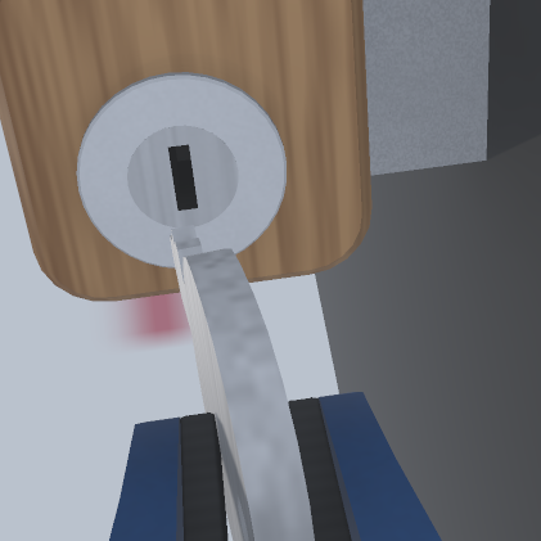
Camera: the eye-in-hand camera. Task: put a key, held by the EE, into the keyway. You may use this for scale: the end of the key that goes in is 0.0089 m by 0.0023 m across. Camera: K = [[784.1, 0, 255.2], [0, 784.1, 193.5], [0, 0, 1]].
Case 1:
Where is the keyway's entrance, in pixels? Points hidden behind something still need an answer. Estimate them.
(183, 178)
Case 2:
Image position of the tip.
(182, 244)
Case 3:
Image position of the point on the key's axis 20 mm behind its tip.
(215, 350)
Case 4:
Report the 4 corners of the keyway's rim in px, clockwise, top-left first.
(167, 147), (188, 144), (198, 208), (177, 210)
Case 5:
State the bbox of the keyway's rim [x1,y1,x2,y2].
[167, 144, 198, 210]
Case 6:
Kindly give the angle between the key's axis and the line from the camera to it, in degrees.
27.6
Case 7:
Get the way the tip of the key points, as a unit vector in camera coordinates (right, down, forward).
[-0.22, -0.38, 0.90]
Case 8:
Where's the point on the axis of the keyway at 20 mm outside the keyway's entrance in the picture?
(185, 248)
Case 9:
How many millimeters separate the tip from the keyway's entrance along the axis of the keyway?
22.6 mm
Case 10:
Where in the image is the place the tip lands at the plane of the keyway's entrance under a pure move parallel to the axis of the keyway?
(180, 165)
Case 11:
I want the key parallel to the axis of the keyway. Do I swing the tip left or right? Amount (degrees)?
7.6° right
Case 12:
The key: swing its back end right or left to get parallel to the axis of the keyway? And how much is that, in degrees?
7.6° left
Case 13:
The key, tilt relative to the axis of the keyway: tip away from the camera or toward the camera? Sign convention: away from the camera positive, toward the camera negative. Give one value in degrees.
+0.9
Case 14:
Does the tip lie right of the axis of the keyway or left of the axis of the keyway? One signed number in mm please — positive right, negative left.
-0.3
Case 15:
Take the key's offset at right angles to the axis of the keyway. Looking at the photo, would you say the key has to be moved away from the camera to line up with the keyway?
Yes
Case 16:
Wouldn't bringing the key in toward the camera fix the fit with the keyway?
No
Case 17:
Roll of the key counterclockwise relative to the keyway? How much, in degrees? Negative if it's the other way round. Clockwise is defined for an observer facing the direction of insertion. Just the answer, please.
0.0
